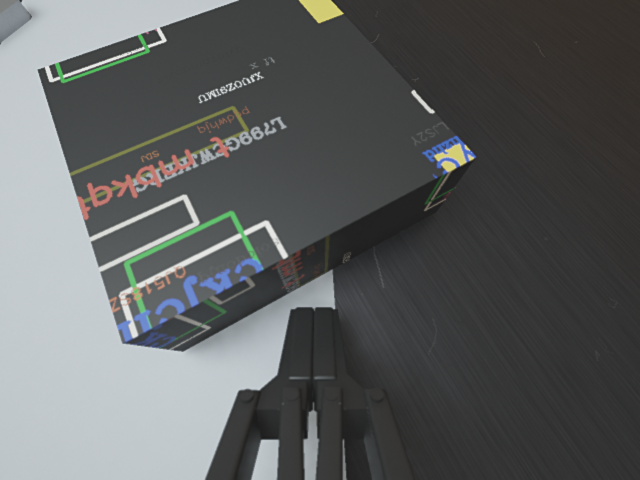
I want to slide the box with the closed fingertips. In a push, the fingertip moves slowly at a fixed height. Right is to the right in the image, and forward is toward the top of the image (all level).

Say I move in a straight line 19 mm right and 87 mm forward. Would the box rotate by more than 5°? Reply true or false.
true

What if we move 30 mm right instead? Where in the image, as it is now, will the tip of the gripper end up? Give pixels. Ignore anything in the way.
[376, 322]

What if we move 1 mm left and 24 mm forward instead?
[312, 274]

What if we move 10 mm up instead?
[313, 319]

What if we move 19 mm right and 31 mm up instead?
[361, 310]

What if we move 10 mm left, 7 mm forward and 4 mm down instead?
[295, 309]
